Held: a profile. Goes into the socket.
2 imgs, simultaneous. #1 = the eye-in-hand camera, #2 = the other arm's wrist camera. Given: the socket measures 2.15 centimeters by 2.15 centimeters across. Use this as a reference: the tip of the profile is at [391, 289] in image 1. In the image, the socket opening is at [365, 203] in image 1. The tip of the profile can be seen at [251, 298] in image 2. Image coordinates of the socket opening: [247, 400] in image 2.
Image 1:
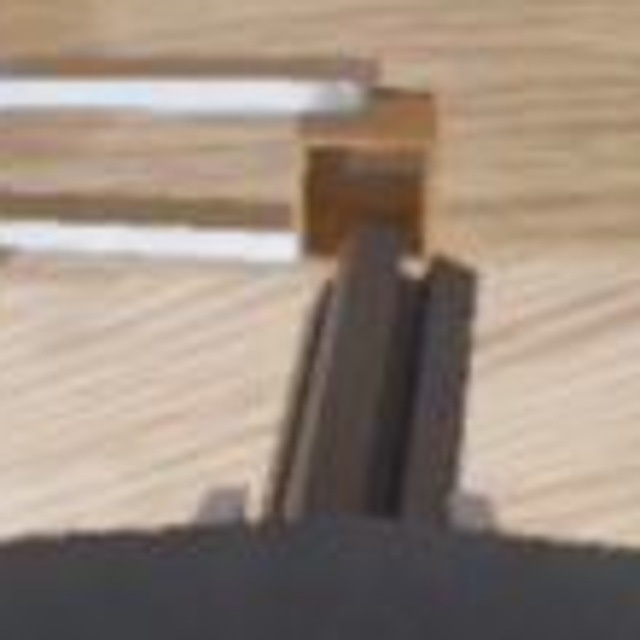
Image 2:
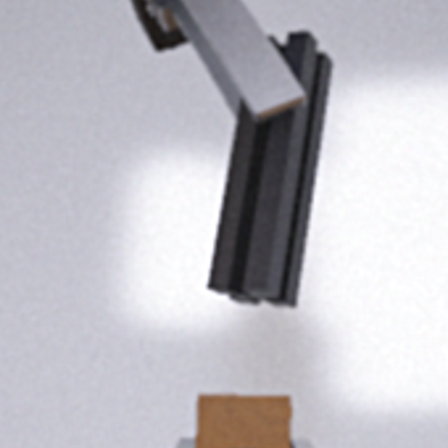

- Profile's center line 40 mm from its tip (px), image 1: [361, 469]
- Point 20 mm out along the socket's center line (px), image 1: [365, 256]
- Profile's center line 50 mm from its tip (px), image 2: [277, 145]
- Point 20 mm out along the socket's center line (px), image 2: [249, 331]
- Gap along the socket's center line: 31 mm
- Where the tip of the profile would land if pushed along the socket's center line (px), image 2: [248, 402]
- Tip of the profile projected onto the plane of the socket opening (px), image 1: [389, 204]
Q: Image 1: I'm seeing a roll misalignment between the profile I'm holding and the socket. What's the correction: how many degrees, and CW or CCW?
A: 24.1° CCW
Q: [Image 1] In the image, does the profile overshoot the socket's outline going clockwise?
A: Yes.
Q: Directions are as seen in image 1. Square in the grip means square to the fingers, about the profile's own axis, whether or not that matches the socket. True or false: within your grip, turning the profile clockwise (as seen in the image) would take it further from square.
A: True
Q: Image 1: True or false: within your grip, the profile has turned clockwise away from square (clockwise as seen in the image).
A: True
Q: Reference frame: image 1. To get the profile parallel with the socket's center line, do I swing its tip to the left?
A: Yes
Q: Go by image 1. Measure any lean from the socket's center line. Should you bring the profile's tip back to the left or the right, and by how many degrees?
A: The left, 6.4°
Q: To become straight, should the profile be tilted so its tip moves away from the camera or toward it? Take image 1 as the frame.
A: It should be tilted so its tip moves away from the camera.
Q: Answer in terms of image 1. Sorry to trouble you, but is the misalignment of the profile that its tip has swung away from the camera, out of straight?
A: No
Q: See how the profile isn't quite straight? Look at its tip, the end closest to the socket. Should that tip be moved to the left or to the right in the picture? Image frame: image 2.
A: Right
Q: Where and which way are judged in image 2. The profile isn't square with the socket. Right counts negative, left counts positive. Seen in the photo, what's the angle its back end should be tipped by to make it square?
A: 7.5°
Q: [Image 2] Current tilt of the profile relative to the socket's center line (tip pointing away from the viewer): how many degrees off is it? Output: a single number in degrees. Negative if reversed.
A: 6.8
